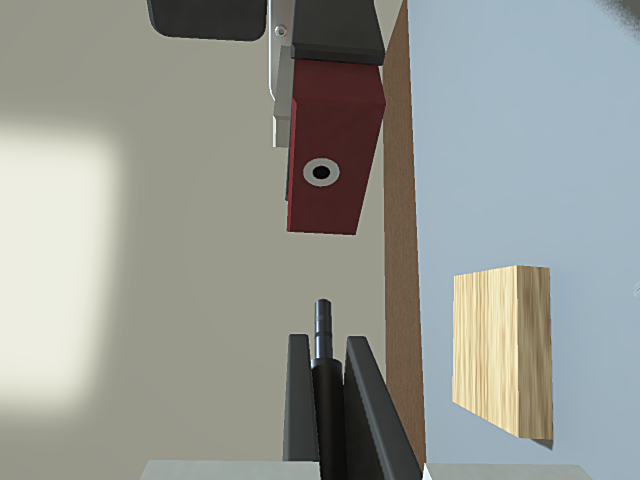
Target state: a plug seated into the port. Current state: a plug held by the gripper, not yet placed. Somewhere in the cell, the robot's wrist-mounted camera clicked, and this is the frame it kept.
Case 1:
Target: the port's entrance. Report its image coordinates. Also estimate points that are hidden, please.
(321, 172)
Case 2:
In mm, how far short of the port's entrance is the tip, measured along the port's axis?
25 mm
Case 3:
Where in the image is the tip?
(322, 301)
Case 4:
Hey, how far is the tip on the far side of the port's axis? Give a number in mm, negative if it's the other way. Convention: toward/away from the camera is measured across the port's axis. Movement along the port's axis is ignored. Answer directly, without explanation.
14
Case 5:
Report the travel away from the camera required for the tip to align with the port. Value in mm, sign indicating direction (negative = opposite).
-14
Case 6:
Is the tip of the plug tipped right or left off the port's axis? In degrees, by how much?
0 deg
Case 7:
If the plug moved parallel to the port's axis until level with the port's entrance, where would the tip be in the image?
(321, 217)
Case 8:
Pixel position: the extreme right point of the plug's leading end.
(328, 301)
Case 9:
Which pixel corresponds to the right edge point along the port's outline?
(330, 172)
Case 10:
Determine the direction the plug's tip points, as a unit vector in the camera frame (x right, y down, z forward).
[-0.01, -0.76, 0.65]
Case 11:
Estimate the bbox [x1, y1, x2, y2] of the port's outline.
[312, 165, 330, 179]
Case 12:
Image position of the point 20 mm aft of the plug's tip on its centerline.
(324, 397)
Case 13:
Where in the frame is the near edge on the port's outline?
(321, 165)
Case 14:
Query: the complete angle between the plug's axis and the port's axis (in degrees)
0
